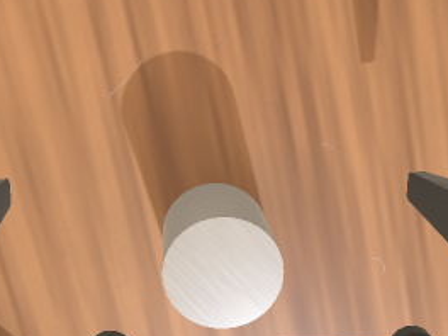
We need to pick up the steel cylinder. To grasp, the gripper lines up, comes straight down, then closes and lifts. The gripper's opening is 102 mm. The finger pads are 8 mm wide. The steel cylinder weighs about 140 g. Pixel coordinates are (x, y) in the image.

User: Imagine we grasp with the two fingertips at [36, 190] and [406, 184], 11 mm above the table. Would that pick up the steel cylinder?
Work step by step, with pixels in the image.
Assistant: Way in: clear.
The fingers overlap it by 14 mm from their tips.
They only catch its edge, so the first finger pushes it aside.
Answer: No.
